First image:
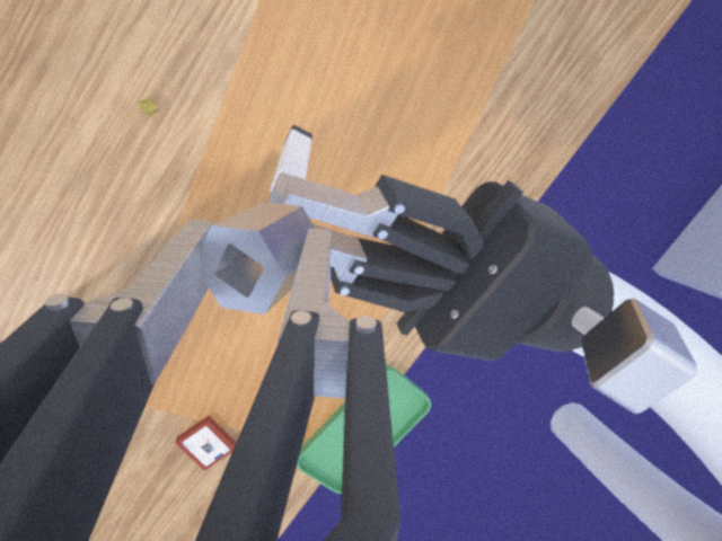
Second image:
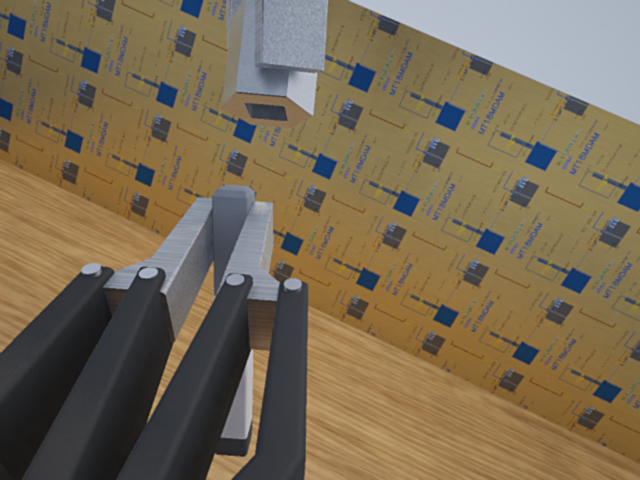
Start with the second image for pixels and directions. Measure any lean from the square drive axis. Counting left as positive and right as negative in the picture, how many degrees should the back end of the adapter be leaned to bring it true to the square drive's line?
5°
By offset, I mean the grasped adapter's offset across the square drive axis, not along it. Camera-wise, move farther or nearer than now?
Farther
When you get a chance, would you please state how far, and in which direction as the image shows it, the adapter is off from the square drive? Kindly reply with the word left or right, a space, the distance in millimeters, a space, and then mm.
right 10.9 mm
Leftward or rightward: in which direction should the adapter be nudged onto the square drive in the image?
Leftward
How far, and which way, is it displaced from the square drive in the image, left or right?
10.9 mm right
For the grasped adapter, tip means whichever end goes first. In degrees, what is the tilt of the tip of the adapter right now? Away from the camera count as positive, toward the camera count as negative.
-22°
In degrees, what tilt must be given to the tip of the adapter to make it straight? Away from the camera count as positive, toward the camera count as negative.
+22°
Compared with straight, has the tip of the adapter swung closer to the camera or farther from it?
closer
